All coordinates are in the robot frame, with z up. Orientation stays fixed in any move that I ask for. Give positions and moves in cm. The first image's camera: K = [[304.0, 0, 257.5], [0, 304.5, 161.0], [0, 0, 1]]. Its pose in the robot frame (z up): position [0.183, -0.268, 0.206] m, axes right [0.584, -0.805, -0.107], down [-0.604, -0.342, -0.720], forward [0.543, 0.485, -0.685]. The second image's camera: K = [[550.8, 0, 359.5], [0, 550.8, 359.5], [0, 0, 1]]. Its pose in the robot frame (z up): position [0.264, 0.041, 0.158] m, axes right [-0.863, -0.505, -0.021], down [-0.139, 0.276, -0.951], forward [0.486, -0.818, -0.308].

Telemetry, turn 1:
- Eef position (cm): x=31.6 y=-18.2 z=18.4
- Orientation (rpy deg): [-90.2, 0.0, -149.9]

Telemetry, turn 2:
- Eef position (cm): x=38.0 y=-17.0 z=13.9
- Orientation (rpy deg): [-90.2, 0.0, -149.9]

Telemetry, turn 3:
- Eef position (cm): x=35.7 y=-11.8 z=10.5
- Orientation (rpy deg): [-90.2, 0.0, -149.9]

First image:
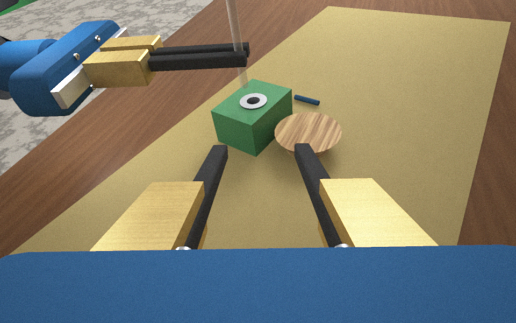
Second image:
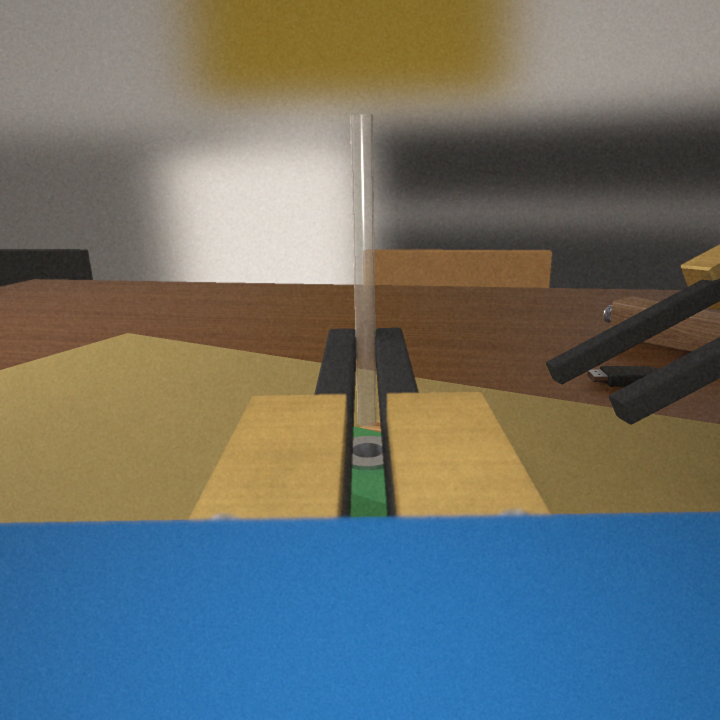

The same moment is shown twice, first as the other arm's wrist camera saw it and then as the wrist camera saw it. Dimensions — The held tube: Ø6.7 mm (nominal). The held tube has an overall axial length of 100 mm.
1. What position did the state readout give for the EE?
x=35.7 y=-11.8 z=10.5

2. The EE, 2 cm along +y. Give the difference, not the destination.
x=0.0 y=2.0 z=0.0
